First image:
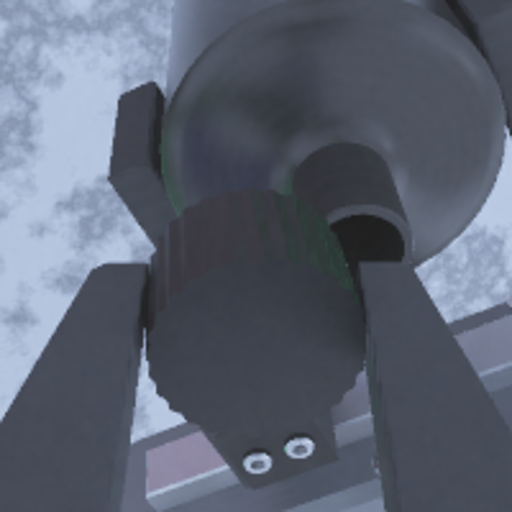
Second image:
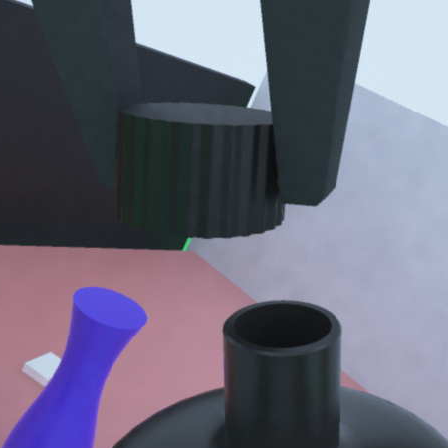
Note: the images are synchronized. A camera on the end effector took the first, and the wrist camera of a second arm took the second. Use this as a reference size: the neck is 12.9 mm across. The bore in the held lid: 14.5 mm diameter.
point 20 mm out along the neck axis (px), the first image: [391, 383]
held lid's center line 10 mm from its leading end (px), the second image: [205, 130]
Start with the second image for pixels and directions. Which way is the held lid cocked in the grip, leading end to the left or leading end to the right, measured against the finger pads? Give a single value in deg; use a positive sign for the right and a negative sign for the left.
-5
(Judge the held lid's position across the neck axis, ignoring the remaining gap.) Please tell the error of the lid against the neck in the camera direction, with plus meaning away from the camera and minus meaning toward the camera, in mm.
+10.8 mm
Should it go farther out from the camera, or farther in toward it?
Farther in toward the camera, 10.8 mm.
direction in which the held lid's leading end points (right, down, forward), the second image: [-0.07, 0.98, 0.20]
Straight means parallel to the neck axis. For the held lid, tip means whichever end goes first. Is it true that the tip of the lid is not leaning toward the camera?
No
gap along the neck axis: 9.4 mm
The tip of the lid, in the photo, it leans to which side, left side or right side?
left
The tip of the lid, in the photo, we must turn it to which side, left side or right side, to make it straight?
right
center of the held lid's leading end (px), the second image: [201, 213]
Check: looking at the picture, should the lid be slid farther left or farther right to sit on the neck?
Farther right
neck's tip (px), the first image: [358, 252]
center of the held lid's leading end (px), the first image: [246, 274]
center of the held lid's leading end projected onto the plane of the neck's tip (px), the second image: [203, 286]
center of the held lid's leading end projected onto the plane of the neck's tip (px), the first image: [243, 220]
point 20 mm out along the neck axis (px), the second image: [281, 143]
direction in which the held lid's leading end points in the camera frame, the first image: [-0.10, -0.42, 0.90]
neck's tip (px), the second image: [282, 324]
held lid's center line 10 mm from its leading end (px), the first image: [256, 337]
